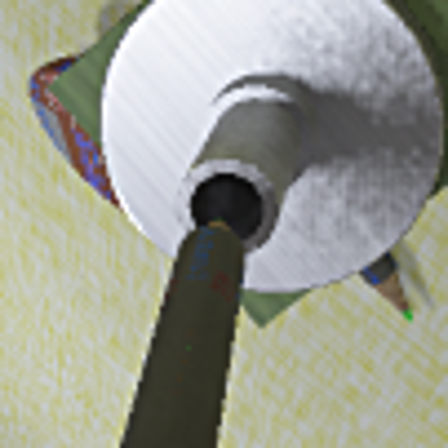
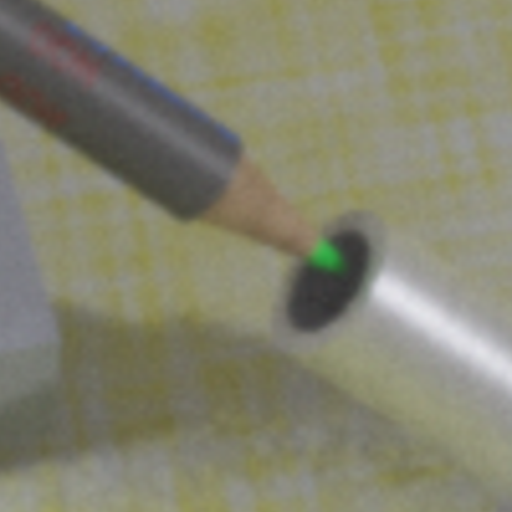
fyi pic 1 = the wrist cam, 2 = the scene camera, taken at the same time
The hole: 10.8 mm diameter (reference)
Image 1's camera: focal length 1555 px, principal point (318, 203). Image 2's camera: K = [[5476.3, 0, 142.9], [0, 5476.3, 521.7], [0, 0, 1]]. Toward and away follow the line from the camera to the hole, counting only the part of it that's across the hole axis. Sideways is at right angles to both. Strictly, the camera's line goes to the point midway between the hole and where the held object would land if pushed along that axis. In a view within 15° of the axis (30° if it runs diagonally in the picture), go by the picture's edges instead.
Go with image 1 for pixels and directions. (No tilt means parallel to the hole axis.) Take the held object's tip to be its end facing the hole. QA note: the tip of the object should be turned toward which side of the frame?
Right
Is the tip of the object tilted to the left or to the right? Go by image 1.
The tip is tilted to the left.
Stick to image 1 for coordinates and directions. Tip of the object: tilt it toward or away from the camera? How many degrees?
Toward, 2°
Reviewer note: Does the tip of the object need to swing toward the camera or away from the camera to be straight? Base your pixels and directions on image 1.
The tip needs to swing 2° toward the camera.
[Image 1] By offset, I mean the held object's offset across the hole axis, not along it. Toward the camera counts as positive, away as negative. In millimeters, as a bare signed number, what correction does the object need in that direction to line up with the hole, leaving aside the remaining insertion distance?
2.0
